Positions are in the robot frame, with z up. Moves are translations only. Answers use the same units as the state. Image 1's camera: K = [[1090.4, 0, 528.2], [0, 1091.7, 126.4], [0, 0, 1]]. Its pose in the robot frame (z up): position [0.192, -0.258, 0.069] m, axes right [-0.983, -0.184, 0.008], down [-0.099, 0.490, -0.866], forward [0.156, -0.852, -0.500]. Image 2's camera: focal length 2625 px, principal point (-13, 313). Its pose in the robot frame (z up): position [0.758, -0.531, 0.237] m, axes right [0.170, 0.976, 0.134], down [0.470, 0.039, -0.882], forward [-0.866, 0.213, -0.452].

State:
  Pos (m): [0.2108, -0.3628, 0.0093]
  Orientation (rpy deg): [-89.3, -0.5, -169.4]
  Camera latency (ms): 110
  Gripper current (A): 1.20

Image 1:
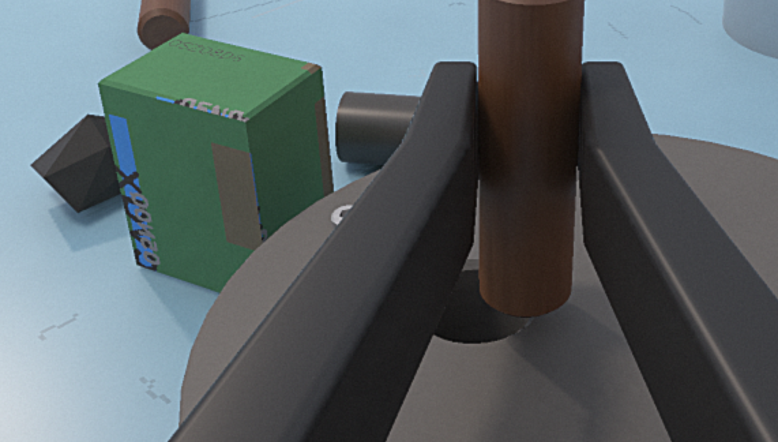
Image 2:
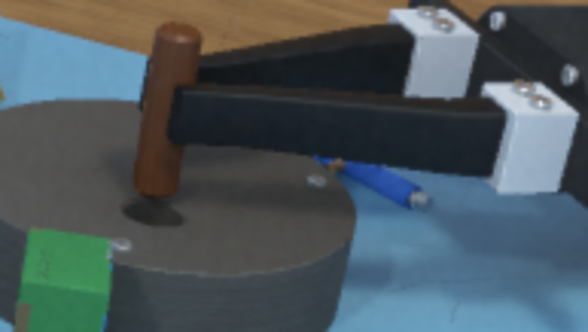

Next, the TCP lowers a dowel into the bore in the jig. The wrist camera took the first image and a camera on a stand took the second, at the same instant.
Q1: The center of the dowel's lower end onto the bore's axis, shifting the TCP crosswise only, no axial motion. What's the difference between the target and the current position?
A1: [0.0066, -0.0010, 0.0000]
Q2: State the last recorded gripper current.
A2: 1.20 A
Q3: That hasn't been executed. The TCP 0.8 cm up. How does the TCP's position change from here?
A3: [0.0000, 0.0000, 0.0080]
